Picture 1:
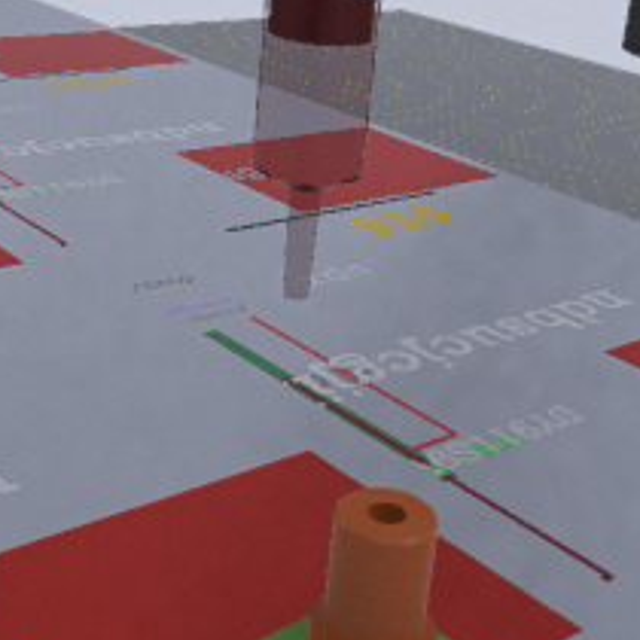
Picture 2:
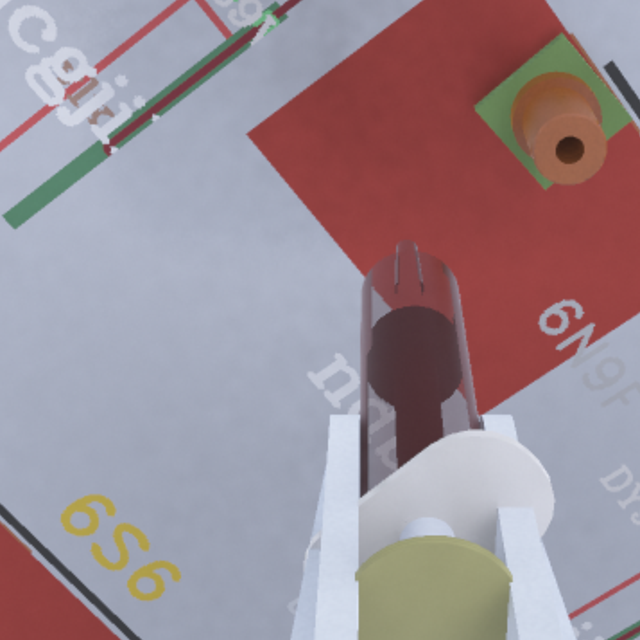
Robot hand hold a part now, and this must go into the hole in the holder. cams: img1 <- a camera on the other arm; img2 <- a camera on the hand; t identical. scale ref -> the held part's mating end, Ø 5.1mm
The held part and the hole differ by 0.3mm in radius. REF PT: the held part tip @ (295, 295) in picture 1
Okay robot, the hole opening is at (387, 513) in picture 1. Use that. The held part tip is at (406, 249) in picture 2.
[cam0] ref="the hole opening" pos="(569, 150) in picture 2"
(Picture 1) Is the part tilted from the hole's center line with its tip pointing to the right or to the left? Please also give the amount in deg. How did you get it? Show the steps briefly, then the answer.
Tip at (295, 295)
30 mm back along its center line: (312, 109)
If it were straight, that would be at (312, 109)
The difference has a component of 0.0 px to the right
At about 6.71 px/mm, that's 0.0 / 6.71 = 0.0 mm
Its back end leans asin(0.0 / 30) = 0° that way
Final answer: 0°
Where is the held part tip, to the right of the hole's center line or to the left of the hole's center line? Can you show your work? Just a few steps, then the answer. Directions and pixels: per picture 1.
Tip at (295, 295), hole at (387, 513)
Gap along the axis ≈ 18.9 mm
Pushed straight in, it lands at (285, 402)
Its miss has a component of 111.9 px to the left
Scale that way ≈ 6.62 px/mm
Offset = 111.9 / 6.62 = 16.9 mm
Final answer: Left
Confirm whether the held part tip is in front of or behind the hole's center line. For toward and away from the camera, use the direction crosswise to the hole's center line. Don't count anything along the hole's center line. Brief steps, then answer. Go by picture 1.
Picture 1: tip at (295, 295), hole at (387, 513)
Picture 2: tip at (406, 249), hole at (569, 150)
Let g be the gap along the axis, d the offset away from picture 1's camera, and s the offset to the right in picture 1
s ≈ -16.9 mm
In picture 1 it looks 31.4 mm out along the axis: 0.86 g + 0.51 d + 0.03 s = 31.4
In picture 2 it looks -34.8 mm across the axis (right is positive): -0.84 d + 0.54 s = -34.8
Solving: g = 19.0 mm, d = 30.6 mm
Final answer: Behind
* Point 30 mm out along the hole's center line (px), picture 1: (412, 316)
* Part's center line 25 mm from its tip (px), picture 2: (410, 306)
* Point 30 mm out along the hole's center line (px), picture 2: (593, 204)
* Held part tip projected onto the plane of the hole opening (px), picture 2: (404, 213)
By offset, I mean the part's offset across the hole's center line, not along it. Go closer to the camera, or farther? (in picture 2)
Closer.
